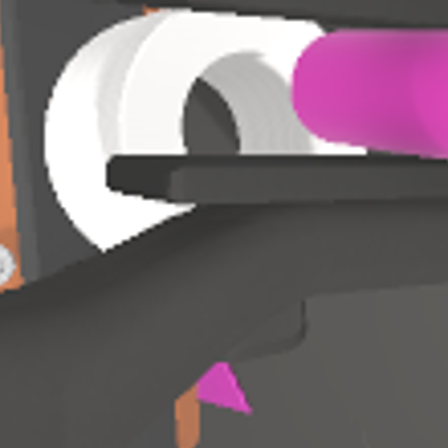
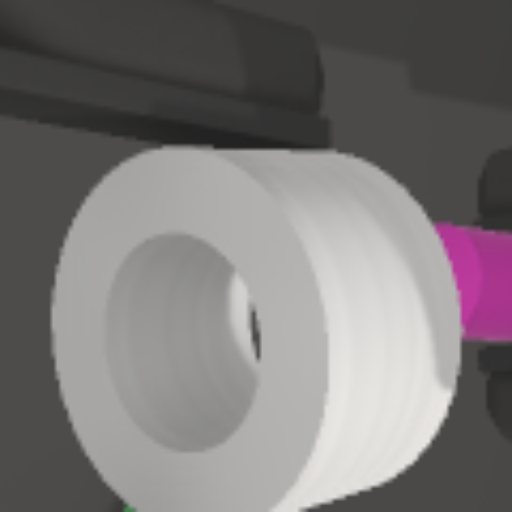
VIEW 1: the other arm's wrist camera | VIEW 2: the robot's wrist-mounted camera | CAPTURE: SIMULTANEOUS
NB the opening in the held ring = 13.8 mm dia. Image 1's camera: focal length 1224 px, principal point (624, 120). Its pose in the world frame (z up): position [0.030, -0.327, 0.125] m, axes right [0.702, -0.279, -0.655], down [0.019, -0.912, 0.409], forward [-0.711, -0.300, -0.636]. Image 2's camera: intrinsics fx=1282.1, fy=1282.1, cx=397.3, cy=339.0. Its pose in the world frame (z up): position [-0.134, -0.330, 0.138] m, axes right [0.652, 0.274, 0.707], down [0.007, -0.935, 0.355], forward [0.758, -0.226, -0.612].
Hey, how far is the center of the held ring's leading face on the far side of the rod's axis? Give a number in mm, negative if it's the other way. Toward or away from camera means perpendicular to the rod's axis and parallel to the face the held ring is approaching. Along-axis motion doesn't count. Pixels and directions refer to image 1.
-0.9
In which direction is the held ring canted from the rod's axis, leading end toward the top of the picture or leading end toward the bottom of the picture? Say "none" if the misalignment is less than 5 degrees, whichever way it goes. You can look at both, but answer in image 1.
Up
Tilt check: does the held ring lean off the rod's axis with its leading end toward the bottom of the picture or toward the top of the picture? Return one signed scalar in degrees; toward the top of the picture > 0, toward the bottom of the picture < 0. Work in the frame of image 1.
+9
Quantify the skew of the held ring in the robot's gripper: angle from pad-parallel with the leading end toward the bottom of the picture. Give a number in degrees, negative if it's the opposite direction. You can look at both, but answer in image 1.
-7
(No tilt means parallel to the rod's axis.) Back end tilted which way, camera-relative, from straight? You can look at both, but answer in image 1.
Toward the camera.
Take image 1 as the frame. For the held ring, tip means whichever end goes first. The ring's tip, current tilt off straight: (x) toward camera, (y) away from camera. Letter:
y
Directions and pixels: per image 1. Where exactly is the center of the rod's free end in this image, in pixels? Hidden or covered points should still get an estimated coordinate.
(333, 87)
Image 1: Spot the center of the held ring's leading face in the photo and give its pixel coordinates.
(255, 129)
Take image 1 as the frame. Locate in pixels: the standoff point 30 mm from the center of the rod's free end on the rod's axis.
(192, 77)
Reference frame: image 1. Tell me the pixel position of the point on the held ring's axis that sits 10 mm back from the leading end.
(196, 138)
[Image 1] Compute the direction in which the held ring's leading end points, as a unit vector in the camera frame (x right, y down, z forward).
[0.75, -0.09, -0.66]
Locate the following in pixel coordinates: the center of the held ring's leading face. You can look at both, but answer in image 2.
(321, 323)
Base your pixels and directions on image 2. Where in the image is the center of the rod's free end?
(423, 279)
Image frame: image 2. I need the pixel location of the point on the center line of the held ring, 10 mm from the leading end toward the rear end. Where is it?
(223, 337)
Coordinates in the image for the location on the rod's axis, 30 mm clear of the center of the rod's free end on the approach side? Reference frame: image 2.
(88, 245)
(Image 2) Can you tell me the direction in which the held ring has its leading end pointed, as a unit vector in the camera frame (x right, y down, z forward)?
[0.59, -0.10, 0.80]
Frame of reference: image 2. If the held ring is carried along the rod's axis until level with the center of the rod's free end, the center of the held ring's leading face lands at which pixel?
(436, 330)
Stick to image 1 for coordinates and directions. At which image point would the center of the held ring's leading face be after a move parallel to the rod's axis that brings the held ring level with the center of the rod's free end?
(317, 137)
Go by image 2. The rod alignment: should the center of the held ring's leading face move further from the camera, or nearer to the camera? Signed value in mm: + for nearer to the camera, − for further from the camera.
-1.8
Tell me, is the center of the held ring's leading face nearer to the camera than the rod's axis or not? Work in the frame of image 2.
Yes
